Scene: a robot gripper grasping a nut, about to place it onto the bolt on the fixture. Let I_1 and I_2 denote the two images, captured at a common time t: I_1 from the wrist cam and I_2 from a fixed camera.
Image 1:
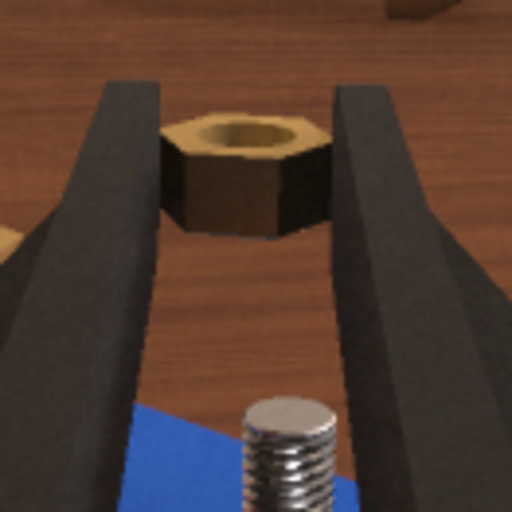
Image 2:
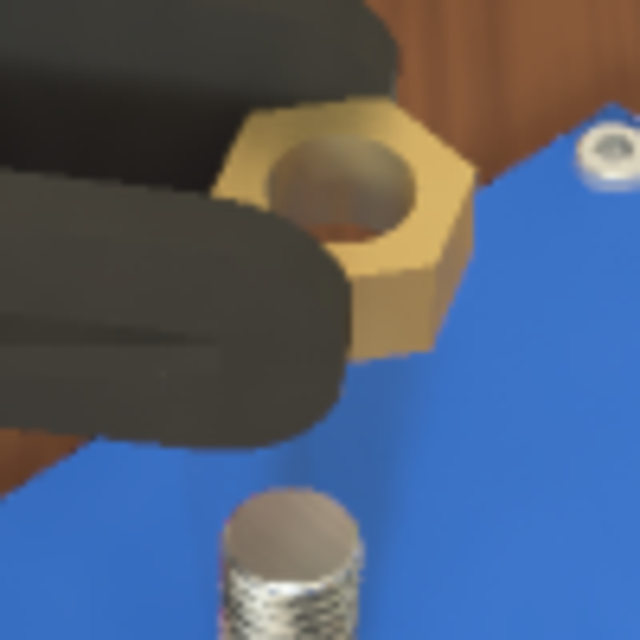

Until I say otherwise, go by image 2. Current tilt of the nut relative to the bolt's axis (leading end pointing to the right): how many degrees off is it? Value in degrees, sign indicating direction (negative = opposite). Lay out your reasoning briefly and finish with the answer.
Leading end at [338, 277]
10 mm back along its center line: [342, 173]
If it were straight, that would be at [341, 173]
The difference has a component of 0.1 px to the right
At about 15.03 px/mm, that's 0.1 / 15.03 = 0.0 mm
Its rear end leans asin(0.0 / 10) = 0° that way
=> 0
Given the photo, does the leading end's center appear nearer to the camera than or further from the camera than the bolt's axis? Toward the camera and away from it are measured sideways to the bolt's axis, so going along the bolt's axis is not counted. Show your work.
Image 2: leading end at [338, 277], bolt at [291, 536]
Image 1: leading end at [245, 214], bolt at [289, 414]
Let g be the gap along the axis, d the offset away from image 2's camera, and s the offset to the right in image 2
s ≈ 2.8 mm
In image 2 it looks 17.5 mm out along the axis: 0.66 g + 0.75 d = 17.5
In image 1 it looks 20.3 mm out along the axis: 0.92 g - 0.06 d + 0.39 s = 20.3
Solving: g = 21.2 mm, d = 4.7 mm
=> further
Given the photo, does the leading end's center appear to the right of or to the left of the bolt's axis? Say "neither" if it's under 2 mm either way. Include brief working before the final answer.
Leading end at [338, 277], bolt at [291, 536]
Gap along the axis ≈ 21.3 mm
Pushed straight on, it lands at [331, 487]
Its miss has a component of 39.2 px to the right
Scale that way ≈ 14.23 px/mm
Offset = 39.2 / 14.23 = 2.8 mm
=> right
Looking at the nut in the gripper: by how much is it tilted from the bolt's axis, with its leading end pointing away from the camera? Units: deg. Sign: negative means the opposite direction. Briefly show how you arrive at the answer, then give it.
If it were straight, the nut would be seen about 44° from end-on
It's seen about 44° from end-on
Its rear end leans 44 - 44 = 0°
=> 0
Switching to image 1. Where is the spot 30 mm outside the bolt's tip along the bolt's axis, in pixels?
[296, 139]
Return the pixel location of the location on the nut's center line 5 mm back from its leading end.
[245, 167]
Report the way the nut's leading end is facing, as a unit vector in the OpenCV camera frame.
[-0.02, 0.96, 0.27]
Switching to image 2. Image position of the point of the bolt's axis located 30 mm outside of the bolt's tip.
[298, 237]
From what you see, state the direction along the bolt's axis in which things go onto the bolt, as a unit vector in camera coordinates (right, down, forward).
[-0.01, 0.58, 0.81]
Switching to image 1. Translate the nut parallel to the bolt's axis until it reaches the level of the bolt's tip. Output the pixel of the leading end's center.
[242, 405]
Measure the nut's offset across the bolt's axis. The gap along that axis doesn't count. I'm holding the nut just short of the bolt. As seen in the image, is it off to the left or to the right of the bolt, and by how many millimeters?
To the left, 5.0 mm
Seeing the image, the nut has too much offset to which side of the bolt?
The left
